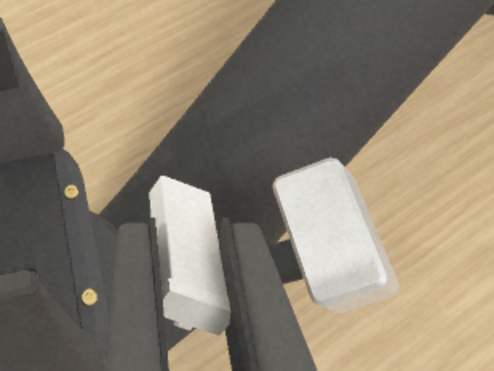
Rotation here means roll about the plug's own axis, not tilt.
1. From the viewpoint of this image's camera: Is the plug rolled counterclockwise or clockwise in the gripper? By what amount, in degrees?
clockwise, 26°
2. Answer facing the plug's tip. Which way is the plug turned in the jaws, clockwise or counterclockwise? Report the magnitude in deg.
counterclockwise, 26°
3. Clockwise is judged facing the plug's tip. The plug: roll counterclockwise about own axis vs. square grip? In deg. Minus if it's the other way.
26
